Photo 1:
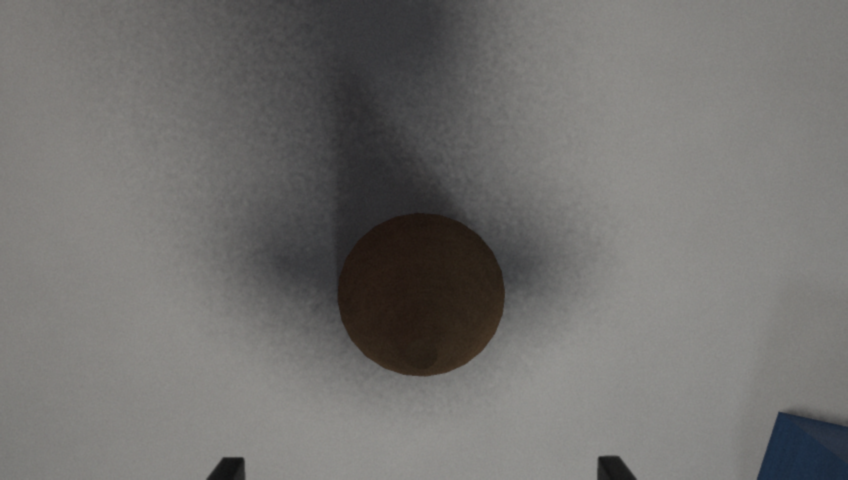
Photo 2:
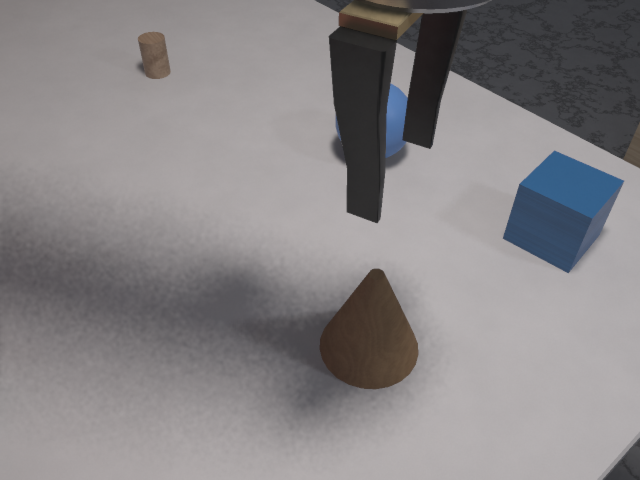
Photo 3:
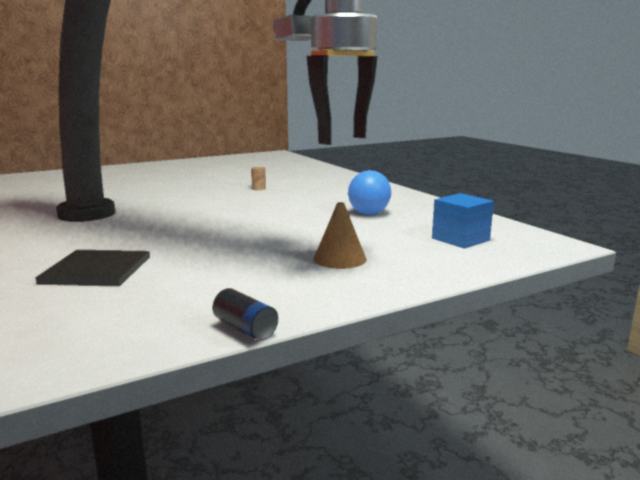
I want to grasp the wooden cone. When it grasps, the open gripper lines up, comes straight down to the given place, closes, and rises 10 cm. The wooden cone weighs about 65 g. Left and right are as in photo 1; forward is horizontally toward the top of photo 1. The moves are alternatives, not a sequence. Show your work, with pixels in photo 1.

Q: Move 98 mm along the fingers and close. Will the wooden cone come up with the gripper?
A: Open fingertips: (323, 341) and (518, 341)
Their height above the table: 54 mm
Way in: clear.
The fingers overlap it by 21 mm from their tips.
Width at the pads: 25 mm
Once gripped, the pads press on it about 20° from head-on.
Weight: about 65 g
Center of mass: (421, 309), 2 mm horizontally from the middle of where it's gripped
The pads can hold that.
Answer: Yes

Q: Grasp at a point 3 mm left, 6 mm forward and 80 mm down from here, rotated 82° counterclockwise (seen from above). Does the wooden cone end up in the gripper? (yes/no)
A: Open fingertips: (397, 439) and (425, 235)
Their height above the table: 72 mm
Way in: clear.
The fingers overlap it by 3 mm from their tips.
Width at the pads: 11 mm
Once gripped, the pads press on it about 20° from head-on.
Weight: about 65 g
Center of mass: (421, 309), 1 mm horizontally from the middle of where it's gripped
The pads can hold that.
Answer: yes
